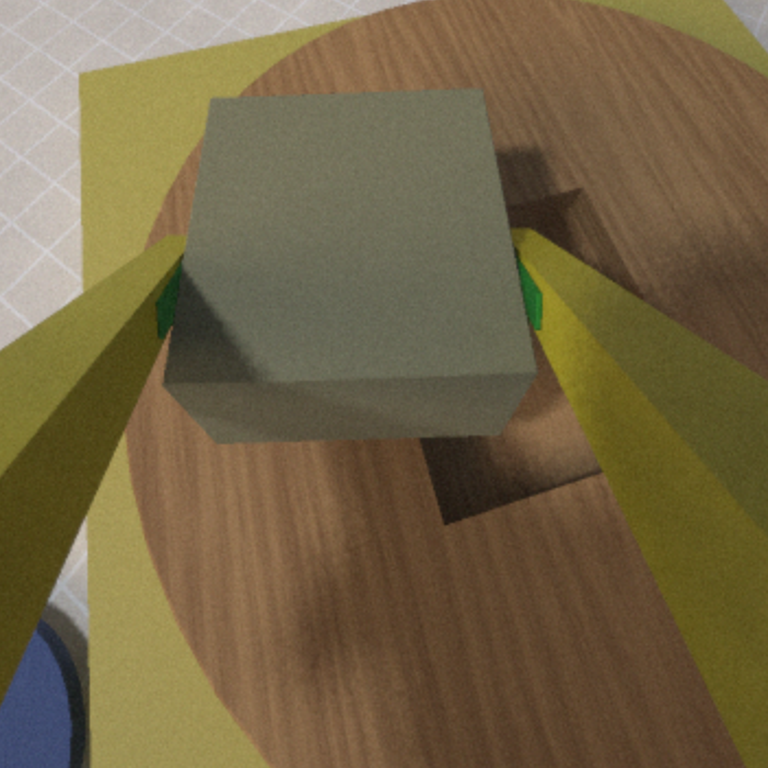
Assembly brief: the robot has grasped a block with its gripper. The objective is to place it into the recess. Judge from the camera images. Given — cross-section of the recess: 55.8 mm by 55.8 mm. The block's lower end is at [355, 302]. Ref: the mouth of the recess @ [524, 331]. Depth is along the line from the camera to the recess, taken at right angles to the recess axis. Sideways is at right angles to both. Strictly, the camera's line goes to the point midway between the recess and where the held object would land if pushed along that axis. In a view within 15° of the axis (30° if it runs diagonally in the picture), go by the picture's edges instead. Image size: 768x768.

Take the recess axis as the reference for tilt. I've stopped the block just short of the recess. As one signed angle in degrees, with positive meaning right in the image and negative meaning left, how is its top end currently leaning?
-3°
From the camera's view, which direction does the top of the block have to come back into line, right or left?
Right
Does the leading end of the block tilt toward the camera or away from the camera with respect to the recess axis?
Toward
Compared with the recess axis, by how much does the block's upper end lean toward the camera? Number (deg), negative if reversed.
-3
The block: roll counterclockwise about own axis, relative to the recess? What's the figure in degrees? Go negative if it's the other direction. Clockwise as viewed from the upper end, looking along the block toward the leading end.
-14
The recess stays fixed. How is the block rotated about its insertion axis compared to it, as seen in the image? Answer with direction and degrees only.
clockwise 14 degrees
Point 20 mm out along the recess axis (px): [546, 301]
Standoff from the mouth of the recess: 8 mm
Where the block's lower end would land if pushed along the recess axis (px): [356, 314]
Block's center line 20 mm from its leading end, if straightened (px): [354, 266]
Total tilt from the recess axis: 5 deg
